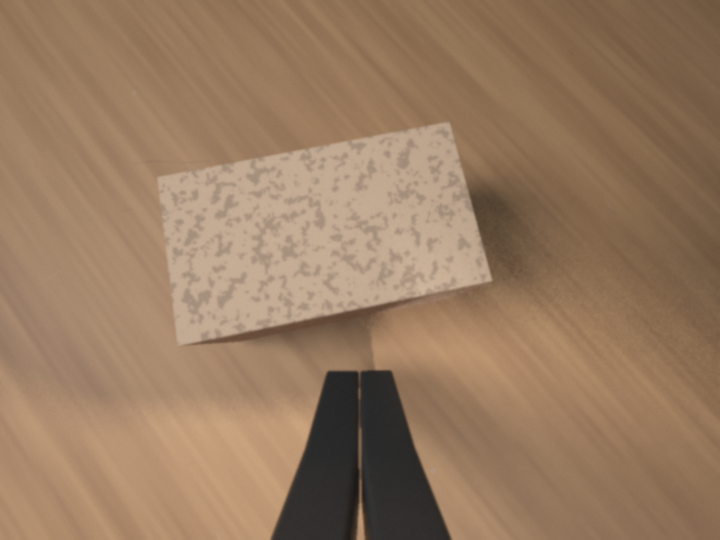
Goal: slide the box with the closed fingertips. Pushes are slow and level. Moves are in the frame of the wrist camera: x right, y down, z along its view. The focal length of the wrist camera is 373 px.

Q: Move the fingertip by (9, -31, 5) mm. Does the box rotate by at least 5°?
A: Yes
